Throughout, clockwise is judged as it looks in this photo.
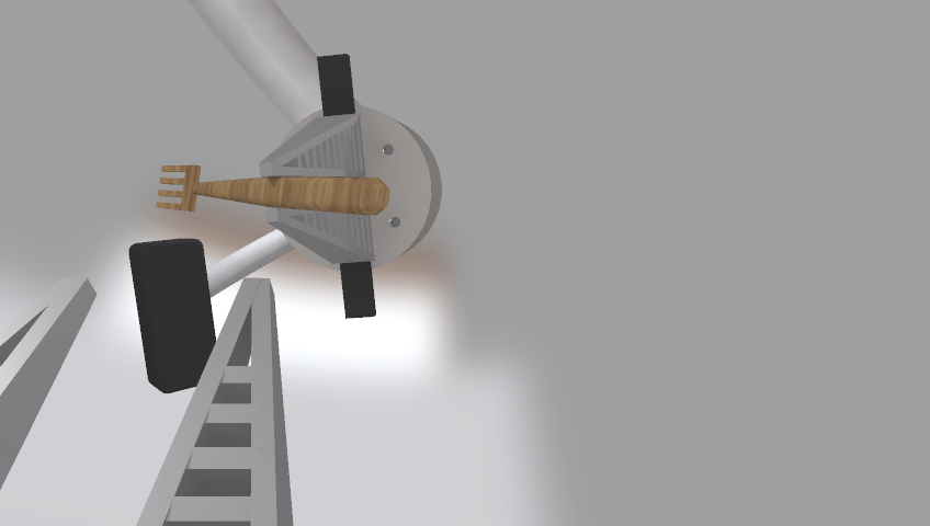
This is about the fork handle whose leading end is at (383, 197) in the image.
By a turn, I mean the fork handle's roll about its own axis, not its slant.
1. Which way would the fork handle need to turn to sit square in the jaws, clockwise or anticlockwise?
anticlockwise
